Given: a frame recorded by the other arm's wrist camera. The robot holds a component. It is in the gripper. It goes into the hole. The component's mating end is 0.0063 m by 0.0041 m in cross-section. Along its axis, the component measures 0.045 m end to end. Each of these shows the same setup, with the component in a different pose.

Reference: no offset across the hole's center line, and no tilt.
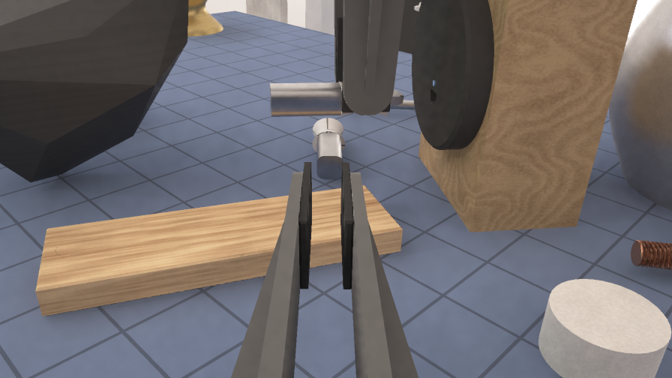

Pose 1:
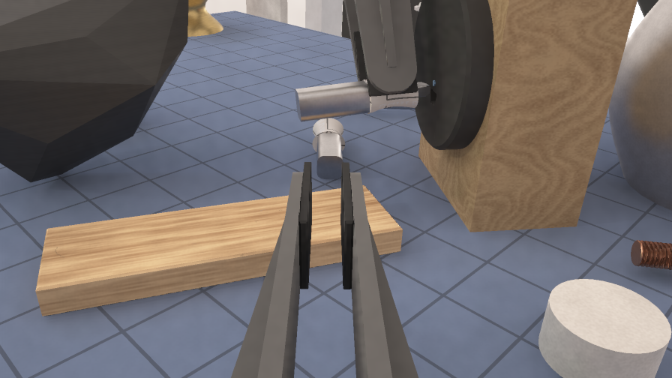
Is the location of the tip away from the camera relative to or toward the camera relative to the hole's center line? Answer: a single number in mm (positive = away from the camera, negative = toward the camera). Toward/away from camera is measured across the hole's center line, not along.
-2.3
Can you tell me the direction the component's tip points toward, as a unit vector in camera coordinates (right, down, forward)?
[0.98, -0.15, 0.15]

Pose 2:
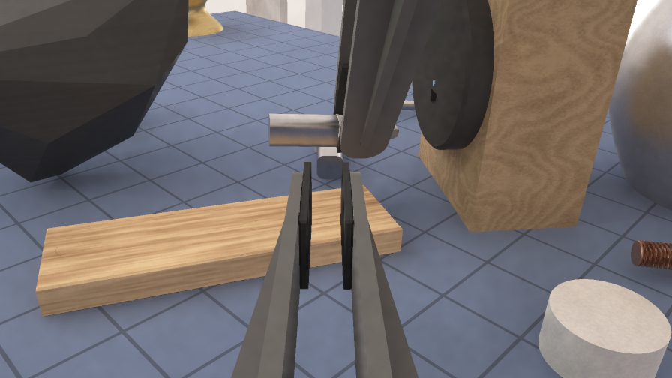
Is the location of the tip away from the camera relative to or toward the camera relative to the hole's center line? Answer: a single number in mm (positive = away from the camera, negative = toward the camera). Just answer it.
4.1
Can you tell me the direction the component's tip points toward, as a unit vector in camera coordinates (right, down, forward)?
[0.99, 0.00, 0.16]

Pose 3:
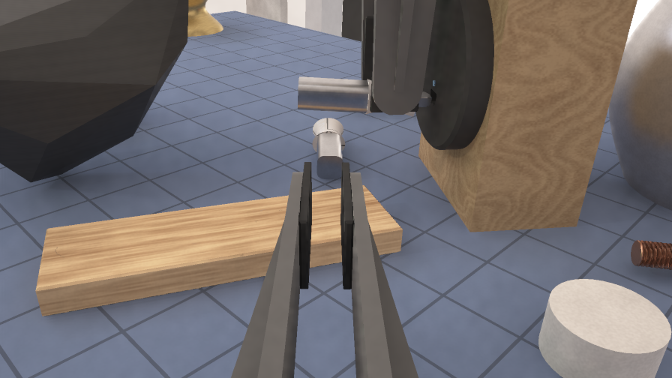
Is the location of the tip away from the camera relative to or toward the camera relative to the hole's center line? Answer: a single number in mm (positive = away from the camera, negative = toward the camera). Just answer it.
-2.8
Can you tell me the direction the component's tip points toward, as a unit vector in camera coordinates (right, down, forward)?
[1.00, 0.05, 0.05]

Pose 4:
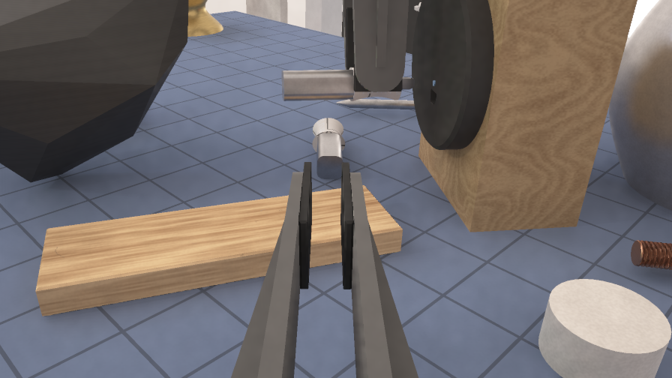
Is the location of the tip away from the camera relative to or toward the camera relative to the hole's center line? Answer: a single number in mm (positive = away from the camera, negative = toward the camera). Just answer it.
1.6
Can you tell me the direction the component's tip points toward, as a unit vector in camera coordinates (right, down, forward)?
[0.99, -0.05, 0.16]

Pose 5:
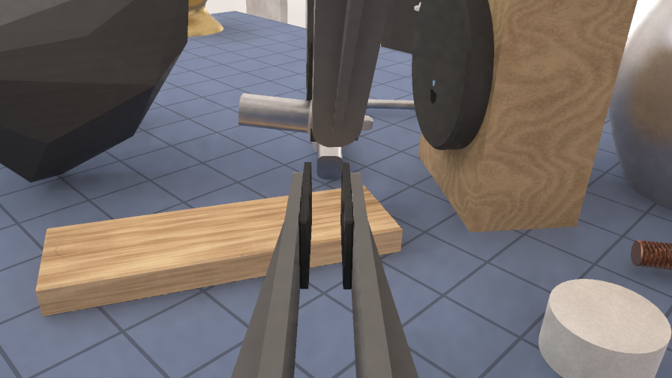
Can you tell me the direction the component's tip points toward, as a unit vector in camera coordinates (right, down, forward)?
[0.99, 0.11, 0.03]
